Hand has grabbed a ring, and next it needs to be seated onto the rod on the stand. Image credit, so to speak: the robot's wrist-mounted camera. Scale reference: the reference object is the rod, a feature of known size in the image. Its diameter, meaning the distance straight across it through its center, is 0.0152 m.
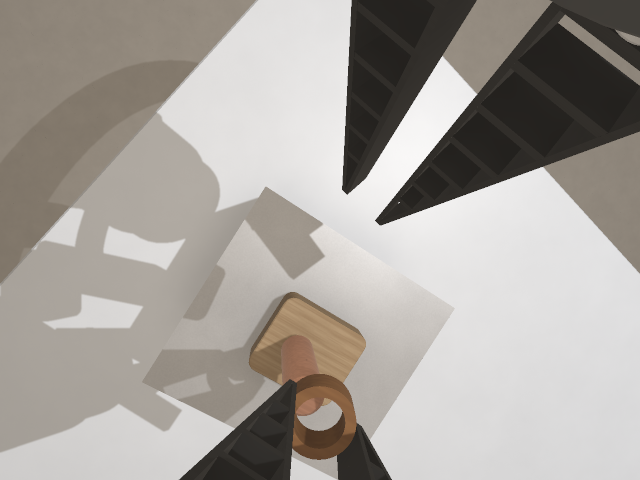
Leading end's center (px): (319, 407)
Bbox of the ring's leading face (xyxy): [285, 373, 352, 440]
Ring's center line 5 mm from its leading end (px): (319, 414)
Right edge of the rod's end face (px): (319, 395)
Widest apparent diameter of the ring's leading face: 68 px
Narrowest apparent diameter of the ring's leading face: 67 px
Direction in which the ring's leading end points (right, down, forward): [-0.01, -0.02, 1.00]
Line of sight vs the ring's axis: 27.3°
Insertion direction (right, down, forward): [-0.13, -0.10, 0.99]
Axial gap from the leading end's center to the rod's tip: 0.41 cm
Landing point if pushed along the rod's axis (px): (317, 400)
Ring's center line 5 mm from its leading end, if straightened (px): (320, 416)
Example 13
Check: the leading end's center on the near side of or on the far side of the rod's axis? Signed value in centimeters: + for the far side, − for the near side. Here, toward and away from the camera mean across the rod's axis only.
0.15
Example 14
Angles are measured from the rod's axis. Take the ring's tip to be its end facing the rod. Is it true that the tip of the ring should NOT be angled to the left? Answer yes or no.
no
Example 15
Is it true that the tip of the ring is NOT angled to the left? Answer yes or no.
yes
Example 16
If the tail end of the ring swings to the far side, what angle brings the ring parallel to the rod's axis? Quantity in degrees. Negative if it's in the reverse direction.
5.9
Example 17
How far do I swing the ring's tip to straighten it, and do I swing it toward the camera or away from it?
5.9°, toward the camera
